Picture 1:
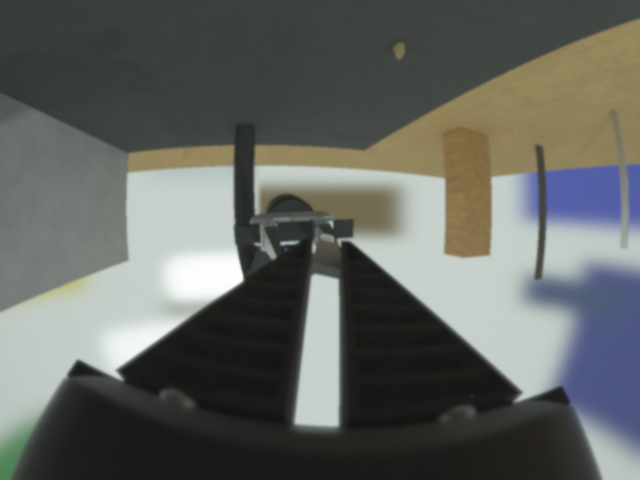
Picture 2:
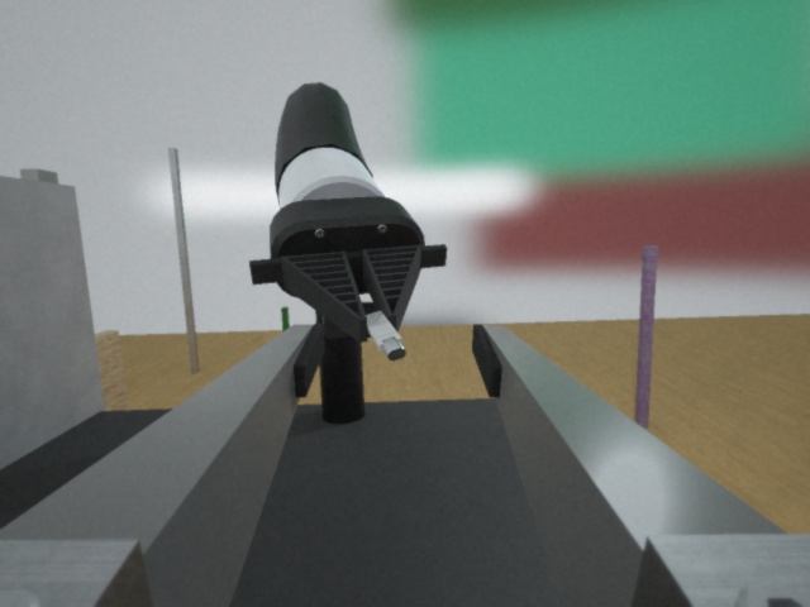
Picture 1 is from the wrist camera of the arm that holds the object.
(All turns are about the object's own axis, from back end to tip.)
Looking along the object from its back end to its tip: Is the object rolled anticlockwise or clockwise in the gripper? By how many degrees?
Clockwise, 11°
